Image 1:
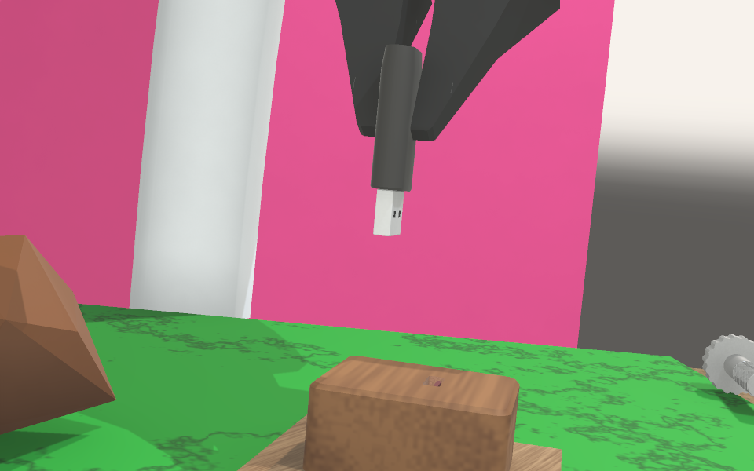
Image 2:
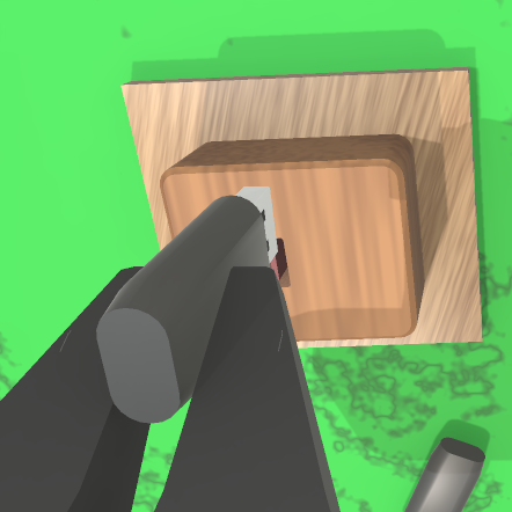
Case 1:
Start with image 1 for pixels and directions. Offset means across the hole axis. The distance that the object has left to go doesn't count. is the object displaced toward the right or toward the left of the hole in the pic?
toward the left

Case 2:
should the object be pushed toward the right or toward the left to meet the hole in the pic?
toward the right

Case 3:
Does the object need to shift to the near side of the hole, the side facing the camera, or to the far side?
far
